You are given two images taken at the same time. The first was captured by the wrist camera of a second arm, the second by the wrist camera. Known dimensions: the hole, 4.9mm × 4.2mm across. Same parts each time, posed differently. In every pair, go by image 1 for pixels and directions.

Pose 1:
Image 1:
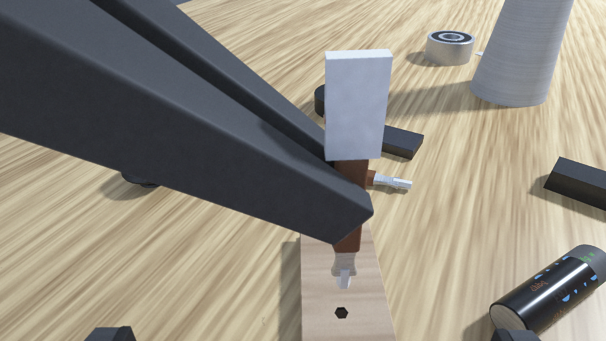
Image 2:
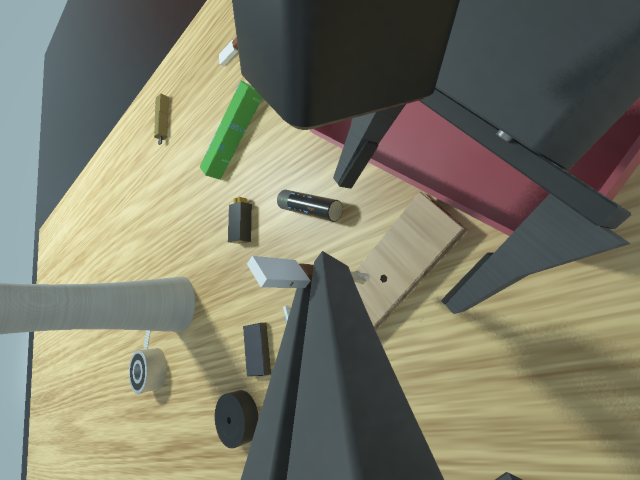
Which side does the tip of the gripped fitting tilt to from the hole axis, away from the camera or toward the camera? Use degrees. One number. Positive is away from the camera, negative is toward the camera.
0
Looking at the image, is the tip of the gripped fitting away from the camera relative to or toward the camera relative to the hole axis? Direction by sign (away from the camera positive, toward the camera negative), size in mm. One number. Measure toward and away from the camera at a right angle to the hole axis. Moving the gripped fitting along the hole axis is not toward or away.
0
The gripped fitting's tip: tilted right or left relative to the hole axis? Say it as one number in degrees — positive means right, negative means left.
0
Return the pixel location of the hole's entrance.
(341, 312)
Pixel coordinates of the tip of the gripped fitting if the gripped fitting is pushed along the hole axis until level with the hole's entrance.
(341, 312)

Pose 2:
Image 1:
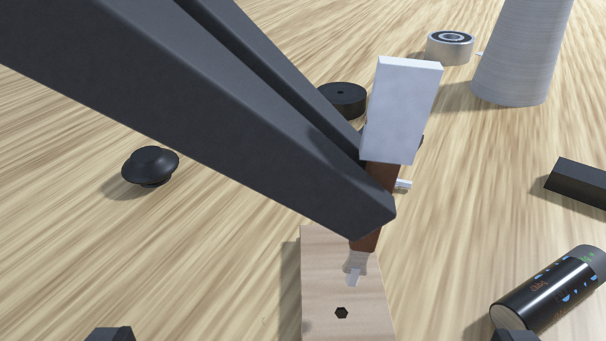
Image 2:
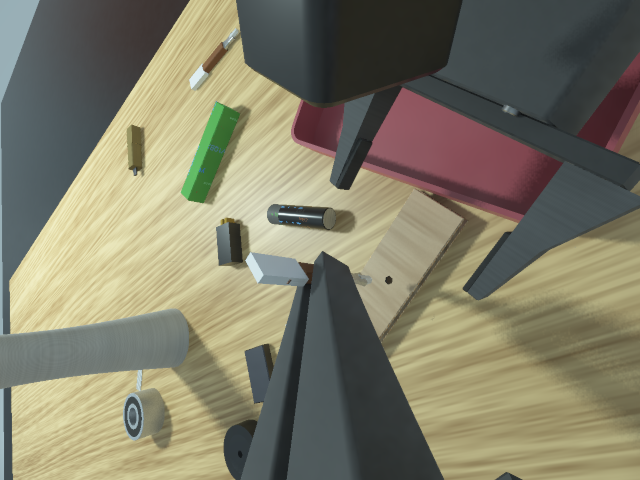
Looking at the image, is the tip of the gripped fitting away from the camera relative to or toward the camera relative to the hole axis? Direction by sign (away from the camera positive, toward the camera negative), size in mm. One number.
3
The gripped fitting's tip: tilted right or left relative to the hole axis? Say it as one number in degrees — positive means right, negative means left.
-6
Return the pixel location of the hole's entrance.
(341, 312)
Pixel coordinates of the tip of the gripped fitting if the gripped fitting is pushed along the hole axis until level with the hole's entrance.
(349, 306)
